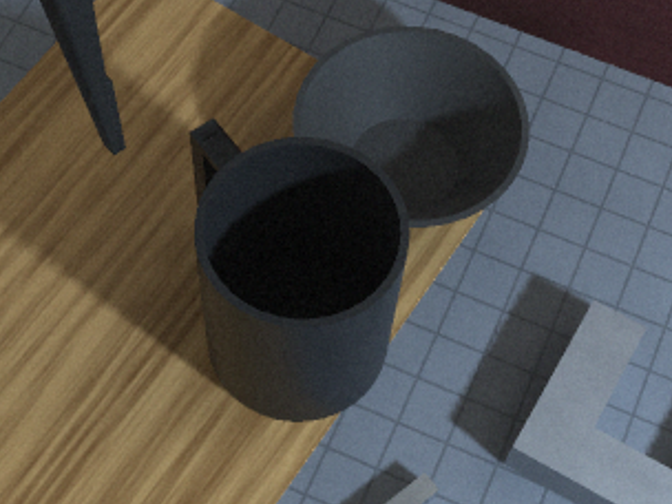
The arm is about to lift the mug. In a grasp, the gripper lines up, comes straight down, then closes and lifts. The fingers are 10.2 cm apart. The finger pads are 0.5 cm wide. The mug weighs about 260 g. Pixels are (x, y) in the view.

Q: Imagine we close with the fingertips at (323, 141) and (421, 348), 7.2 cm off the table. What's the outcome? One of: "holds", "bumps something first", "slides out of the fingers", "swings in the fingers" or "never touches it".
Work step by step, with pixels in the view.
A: Way in: clear.
The fingers overlap it by 3.1 cm from their tips.
They meet a corner or a slope.
That's too steep for friction to hold.
Answer: slides out of the fingers
